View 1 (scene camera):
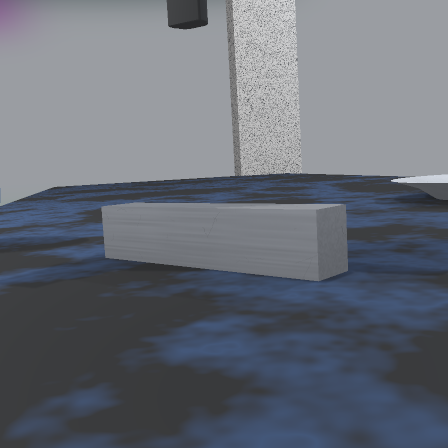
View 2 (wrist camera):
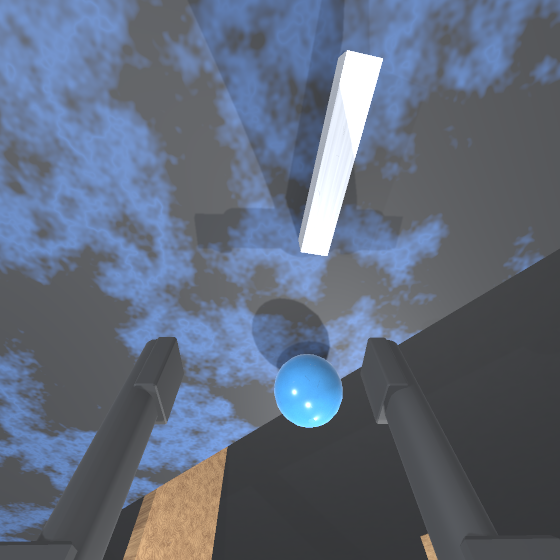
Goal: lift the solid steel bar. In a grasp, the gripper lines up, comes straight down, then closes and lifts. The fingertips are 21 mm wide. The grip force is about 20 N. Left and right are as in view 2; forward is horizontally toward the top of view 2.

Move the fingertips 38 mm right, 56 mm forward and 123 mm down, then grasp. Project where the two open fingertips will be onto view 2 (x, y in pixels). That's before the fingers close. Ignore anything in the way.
[266, 178] and [382, 180]

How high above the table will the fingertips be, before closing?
6 mm

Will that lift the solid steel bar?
Yes.
